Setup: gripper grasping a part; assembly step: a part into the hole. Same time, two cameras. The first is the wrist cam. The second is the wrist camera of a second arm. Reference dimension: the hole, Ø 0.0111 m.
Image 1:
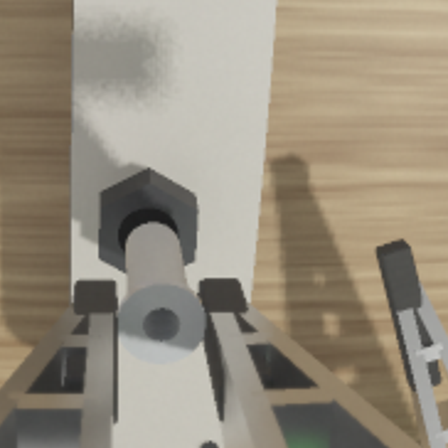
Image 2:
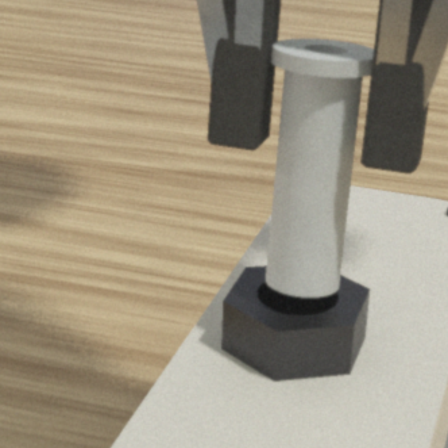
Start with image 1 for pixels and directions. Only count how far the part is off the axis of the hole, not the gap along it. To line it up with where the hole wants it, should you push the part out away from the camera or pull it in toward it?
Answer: Pull in

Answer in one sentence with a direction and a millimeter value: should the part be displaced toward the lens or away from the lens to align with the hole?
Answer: It should be displaced 1.3 mm toward the lens.

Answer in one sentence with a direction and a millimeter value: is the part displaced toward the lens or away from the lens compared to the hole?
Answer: It is displaced 1.3 mm away from the lens.

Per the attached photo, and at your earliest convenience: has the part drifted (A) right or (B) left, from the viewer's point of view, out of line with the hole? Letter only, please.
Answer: A

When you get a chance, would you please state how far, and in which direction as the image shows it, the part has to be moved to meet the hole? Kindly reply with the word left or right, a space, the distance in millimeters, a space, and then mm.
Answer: left 0.7 mm

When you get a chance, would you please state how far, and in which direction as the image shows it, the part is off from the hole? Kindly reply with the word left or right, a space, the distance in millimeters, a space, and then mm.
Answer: right 0.7 mm

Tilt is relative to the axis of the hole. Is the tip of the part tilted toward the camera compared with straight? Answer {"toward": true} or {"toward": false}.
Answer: {"toward": false}

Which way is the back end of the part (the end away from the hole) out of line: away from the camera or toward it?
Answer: Toward it
